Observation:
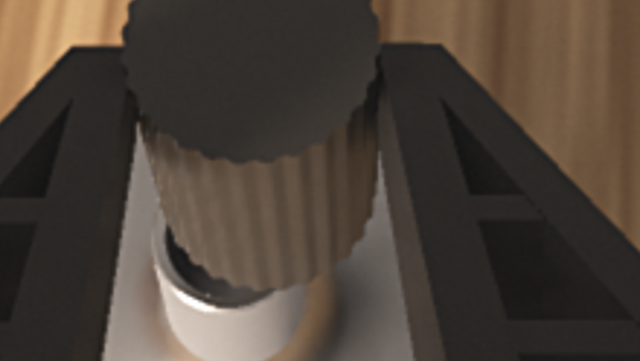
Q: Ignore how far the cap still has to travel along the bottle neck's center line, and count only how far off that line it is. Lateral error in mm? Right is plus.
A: 3.5 mm
